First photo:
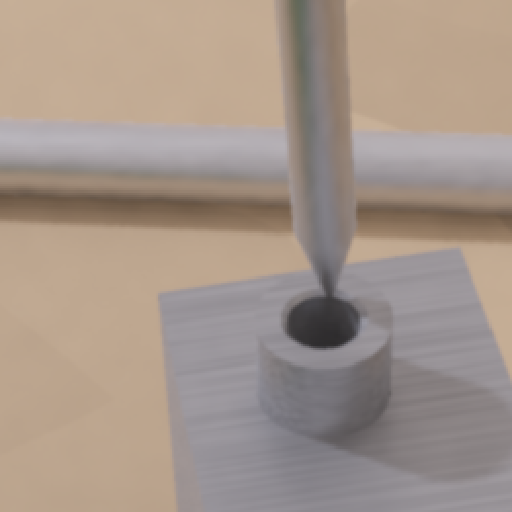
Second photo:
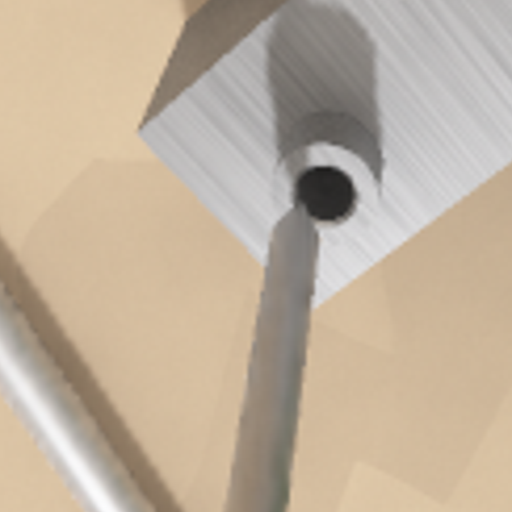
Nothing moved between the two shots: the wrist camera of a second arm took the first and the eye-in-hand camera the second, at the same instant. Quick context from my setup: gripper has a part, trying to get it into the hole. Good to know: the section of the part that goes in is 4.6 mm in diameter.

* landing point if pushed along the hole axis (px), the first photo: [329, 295]
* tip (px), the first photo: [329, 294]
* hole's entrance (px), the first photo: [323, 318]
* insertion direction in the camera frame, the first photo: [0.08, 0.68, 0.73]
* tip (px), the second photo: [300, 203]
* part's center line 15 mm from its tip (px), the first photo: [319, 141]
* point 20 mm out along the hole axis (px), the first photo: [323, 108]
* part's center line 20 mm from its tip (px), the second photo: [284, 314]
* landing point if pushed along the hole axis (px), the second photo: [300, 202]
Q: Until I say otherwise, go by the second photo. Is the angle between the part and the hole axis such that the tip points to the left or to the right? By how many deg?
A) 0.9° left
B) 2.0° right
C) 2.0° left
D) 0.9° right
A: C
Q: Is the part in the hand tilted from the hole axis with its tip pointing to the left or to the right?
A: left
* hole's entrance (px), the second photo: [324, 195]
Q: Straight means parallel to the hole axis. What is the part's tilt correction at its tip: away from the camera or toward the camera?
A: The tip needs 2.1° away from the camera.
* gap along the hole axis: 0 mm
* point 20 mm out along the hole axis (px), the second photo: [304, 297]
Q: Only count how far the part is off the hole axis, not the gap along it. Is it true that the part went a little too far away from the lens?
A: Yes
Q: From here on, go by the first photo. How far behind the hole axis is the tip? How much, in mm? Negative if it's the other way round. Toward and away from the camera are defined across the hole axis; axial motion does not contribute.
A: 2
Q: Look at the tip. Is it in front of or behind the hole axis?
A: behind
